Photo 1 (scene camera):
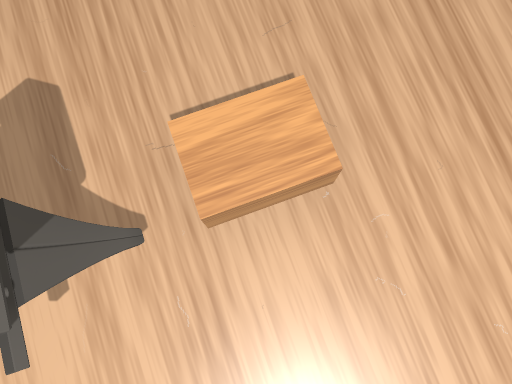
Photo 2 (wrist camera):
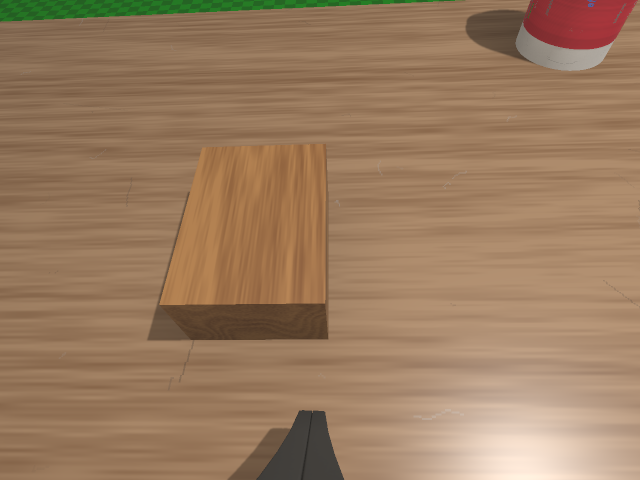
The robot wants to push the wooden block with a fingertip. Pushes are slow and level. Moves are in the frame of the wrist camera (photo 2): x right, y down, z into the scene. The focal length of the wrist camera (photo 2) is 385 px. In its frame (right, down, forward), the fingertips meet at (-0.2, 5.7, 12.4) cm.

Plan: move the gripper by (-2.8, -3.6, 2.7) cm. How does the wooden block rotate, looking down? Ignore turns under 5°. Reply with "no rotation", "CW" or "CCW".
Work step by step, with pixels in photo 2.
The push goes from (312, 416) to (241, 293).
In photo 2, it goes mostly up.
The center of mass is at (261, 237). Projected to the push's height, it's at (258, 227).
The push's line passes left of the center of mass.
Pushing up, left of the center of mass, turns it clockwise.
Answer: CW
